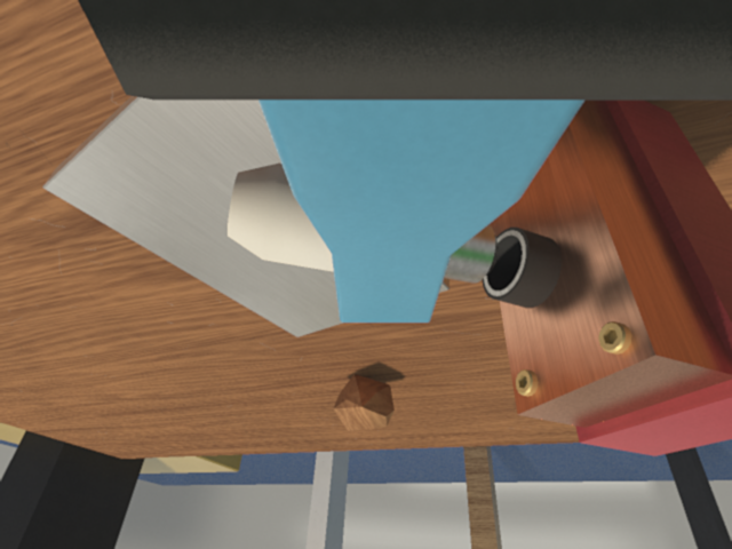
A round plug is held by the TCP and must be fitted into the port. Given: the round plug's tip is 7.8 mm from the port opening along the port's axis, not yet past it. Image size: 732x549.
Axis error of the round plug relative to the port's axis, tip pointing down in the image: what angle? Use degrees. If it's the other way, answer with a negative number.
-5
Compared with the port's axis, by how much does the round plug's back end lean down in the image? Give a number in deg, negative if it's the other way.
5
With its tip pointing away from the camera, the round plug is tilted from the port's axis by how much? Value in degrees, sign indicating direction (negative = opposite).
0
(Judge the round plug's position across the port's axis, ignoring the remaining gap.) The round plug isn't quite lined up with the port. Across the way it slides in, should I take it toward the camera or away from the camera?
away
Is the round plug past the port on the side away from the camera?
No
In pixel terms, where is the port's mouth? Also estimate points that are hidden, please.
(503, 263)
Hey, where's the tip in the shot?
(486, 254)
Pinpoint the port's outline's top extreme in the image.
(512, 235)
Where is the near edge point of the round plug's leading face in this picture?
(497, 257)
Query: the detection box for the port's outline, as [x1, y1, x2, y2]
[486, 235, 522, 291]
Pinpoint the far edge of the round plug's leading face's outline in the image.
(476, 251)
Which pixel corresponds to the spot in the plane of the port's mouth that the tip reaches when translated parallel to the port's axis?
(516, 263)
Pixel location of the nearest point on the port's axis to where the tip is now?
(474, 254)
